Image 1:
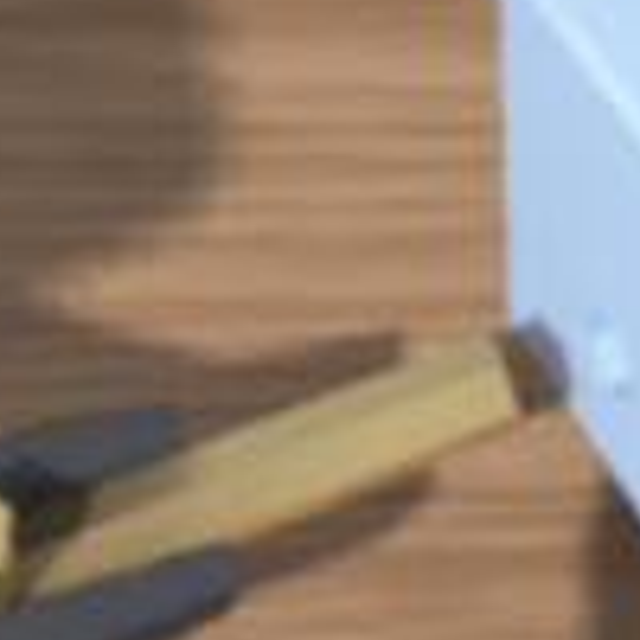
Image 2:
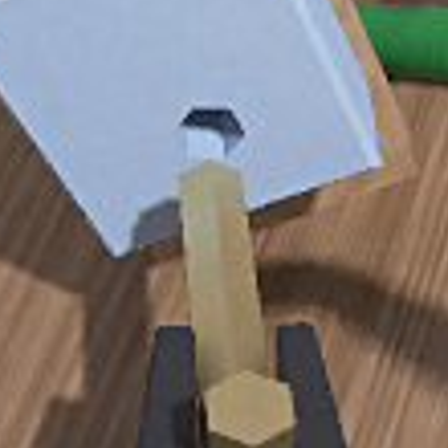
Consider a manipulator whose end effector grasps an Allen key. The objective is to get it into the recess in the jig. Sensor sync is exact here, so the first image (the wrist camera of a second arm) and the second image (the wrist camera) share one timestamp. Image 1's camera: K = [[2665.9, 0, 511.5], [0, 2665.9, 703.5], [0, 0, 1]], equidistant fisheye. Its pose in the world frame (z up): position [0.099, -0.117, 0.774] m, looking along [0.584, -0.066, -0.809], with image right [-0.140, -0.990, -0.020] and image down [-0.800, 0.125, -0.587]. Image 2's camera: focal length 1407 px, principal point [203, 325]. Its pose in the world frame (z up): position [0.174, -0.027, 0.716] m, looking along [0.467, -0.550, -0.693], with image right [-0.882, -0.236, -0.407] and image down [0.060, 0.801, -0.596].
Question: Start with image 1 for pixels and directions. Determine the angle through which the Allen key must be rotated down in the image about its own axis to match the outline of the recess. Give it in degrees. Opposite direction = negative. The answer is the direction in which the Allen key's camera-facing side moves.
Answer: -24
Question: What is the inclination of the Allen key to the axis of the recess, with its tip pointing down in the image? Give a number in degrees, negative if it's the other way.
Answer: -2
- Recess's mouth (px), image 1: [608, 350]
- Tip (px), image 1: [499, 382]
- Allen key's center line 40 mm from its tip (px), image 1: [60, 558]
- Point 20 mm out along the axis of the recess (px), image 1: [394, 428]
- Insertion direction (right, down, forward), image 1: [0.90, -0.36, 0.24]
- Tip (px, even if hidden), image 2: [209, 183]
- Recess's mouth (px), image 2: [209, 133]
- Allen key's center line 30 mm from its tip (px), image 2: [230, 372]
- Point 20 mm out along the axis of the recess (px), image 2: [216, 246]
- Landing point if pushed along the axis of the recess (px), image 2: [206, 128]
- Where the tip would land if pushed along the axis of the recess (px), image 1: [608, 343]
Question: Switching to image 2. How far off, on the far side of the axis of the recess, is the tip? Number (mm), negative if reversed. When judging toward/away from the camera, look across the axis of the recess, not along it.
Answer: -0.9
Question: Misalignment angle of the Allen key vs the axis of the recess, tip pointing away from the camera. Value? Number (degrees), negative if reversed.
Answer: 1
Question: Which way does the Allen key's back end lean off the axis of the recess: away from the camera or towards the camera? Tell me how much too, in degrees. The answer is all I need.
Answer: Towards, 1 degree
